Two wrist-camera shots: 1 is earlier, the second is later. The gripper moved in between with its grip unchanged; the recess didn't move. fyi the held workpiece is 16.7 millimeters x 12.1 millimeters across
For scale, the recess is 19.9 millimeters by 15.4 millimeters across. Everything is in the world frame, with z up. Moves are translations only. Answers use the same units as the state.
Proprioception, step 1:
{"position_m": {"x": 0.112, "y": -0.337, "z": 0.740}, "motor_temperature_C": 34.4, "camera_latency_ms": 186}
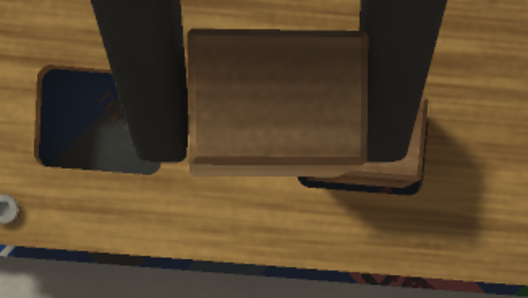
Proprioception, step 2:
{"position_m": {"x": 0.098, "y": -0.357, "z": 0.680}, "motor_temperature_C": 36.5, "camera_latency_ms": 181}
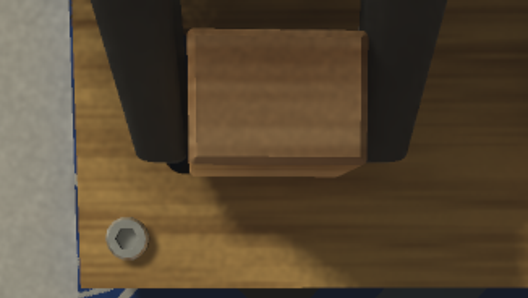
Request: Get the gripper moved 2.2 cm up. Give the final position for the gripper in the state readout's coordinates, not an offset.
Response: {"x": 0.098, "y": -0.357, "z": 0.702}

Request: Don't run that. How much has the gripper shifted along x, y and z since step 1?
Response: {"x": -0.014, "y": -0.020, "z": -0.060}
